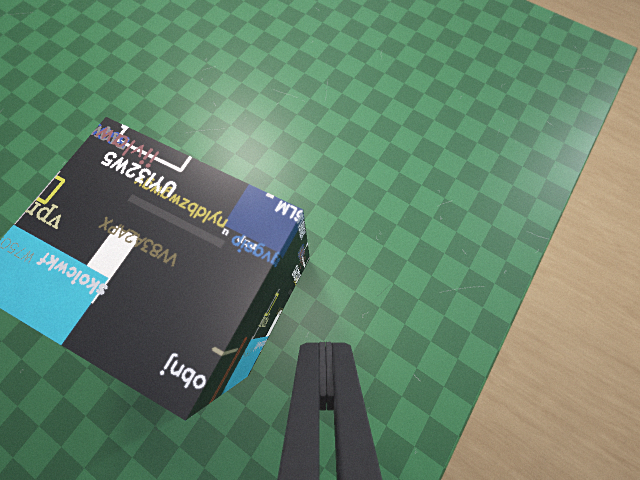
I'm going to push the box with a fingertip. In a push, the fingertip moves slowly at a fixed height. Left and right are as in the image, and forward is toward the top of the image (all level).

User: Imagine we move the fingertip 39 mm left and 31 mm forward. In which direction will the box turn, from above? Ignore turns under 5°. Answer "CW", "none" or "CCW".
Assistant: CCW

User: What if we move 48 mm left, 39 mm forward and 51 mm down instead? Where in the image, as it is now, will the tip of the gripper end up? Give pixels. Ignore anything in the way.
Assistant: (240, 271)

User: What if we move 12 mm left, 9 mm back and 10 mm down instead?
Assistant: (296, 369)

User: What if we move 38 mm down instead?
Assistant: (323, 342)
